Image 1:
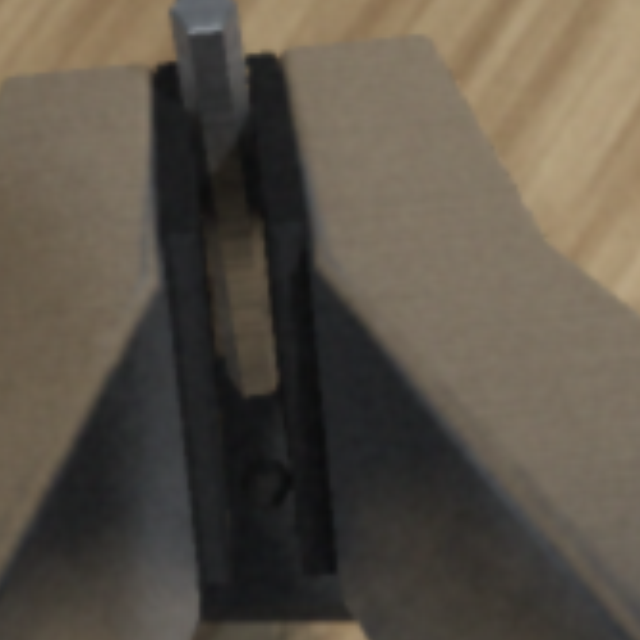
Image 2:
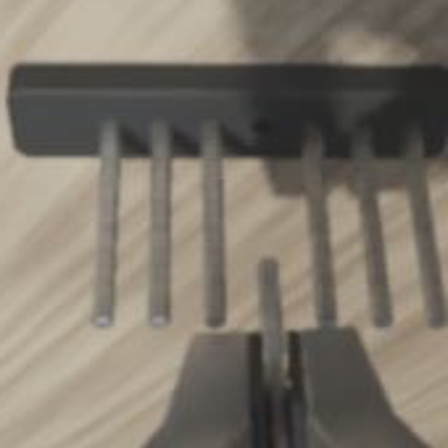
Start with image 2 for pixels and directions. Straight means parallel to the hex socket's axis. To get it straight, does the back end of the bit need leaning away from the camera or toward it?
Toward the camera
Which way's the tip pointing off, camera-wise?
Toward the camera.
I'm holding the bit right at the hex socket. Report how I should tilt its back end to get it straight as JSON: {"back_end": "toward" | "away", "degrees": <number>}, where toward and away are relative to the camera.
{"back_end": "toward", "degrees": 9}
